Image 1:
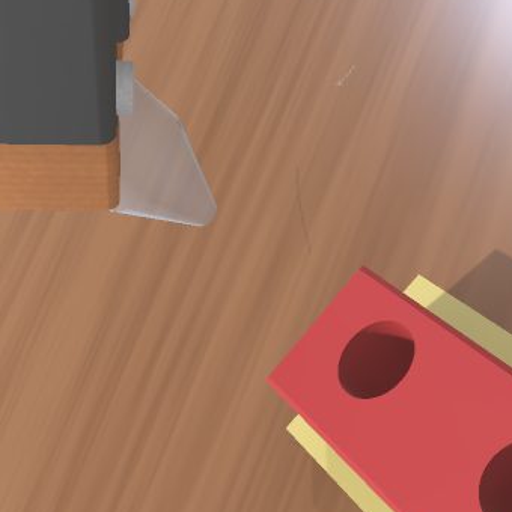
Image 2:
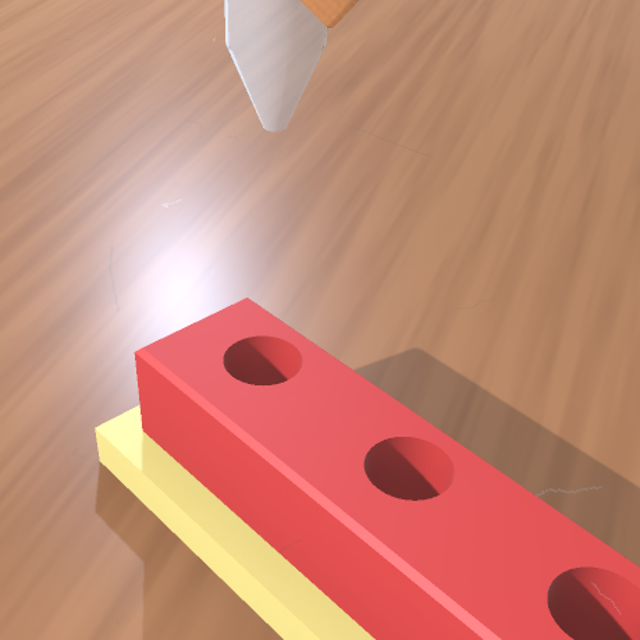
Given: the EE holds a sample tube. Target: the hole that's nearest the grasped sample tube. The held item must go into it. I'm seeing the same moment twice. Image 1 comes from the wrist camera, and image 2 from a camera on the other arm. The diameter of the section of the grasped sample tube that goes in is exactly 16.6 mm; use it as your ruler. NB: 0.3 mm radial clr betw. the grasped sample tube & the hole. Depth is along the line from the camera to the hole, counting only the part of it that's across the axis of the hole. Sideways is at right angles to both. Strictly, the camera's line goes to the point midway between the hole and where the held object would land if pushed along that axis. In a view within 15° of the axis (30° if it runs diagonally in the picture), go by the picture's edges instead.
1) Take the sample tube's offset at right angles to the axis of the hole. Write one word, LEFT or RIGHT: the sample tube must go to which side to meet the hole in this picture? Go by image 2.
LEFT
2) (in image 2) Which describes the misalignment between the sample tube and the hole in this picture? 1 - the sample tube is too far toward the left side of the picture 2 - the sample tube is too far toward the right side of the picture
2
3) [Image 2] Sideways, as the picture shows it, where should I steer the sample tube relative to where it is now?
Further left
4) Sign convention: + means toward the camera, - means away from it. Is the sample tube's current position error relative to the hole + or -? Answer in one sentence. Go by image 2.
The error is +.
